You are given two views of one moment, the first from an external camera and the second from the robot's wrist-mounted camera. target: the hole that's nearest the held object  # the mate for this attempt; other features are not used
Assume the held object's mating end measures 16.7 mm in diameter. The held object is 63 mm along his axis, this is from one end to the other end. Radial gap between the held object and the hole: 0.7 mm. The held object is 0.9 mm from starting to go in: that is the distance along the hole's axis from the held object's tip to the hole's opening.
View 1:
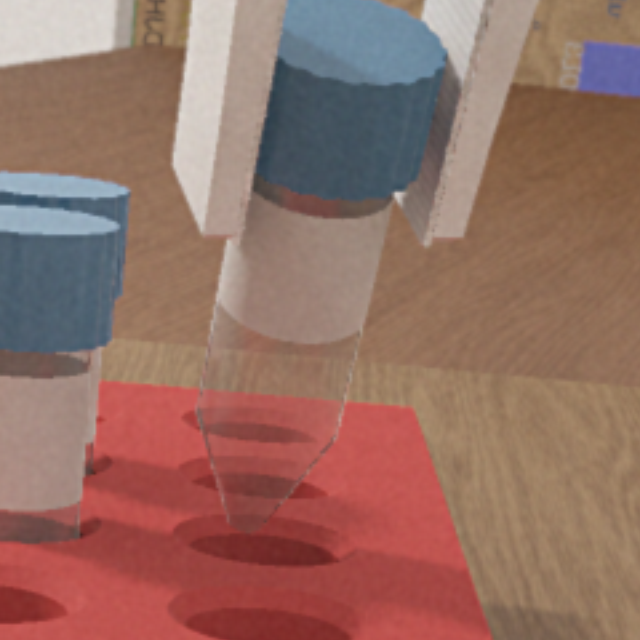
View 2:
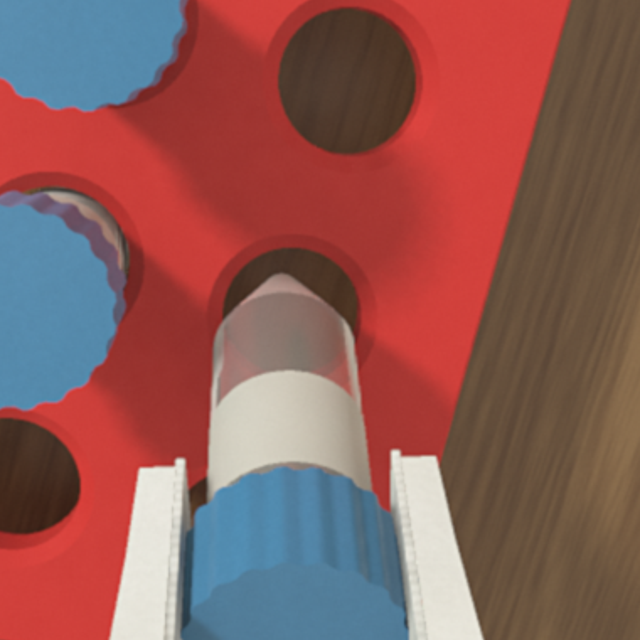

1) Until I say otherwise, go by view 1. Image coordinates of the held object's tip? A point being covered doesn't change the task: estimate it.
(245, 521)
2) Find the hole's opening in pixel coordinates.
(264, 539)
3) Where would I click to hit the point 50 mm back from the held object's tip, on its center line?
(324, 150)
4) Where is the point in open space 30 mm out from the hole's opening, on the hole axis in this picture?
(290, 287)
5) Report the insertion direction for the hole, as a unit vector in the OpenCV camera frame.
[-0.08, 0.95, 0.31]
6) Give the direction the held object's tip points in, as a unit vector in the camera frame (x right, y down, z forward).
[-0.13, 0.76, 0.64]
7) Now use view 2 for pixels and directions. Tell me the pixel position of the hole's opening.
(292, 319)
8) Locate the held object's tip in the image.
(281, 288)
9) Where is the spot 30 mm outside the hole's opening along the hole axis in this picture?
(304, 368)
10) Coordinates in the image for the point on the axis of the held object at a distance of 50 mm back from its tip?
(292, 550)
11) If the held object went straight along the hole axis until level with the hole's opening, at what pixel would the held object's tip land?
(281, 287)
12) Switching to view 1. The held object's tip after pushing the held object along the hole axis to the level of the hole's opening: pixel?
(244, 529)
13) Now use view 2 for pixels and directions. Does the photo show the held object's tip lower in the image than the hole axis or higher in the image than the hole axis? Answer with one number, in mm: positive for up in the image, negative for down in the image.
4.2
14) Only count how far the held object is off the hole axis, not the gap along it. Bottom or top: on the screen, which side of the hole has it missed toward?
top
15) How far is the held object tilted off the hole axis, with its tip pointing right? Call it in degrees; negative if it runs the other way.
1
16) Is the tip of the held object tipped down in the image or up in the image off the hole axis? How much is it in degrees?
Up, 22°
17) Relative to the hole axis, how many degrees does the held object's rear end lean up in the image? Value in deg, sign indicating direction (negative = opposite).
-22
